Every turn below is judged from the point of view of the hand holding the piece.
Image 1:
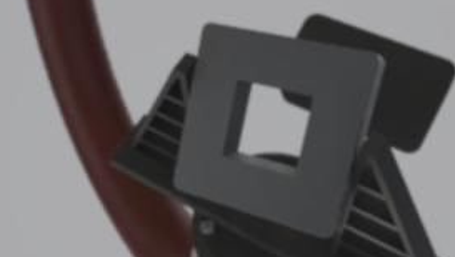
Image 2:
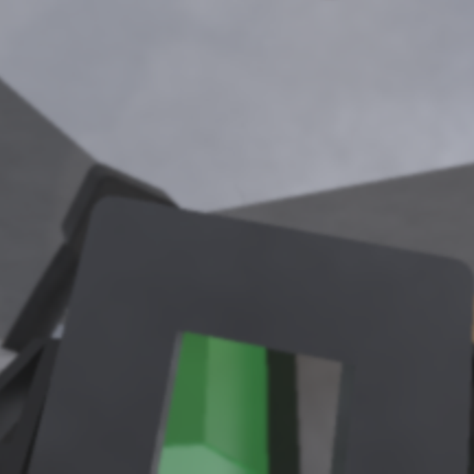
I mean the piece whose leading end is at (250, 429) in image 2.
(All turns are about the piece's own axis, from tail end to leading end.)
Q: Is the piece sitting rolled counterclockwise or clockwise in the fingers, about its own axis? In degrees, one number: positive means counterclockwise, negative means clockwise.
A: -10

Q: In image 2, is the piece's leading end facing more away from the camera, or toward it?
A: Away

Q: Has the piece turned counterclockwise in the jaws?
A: No
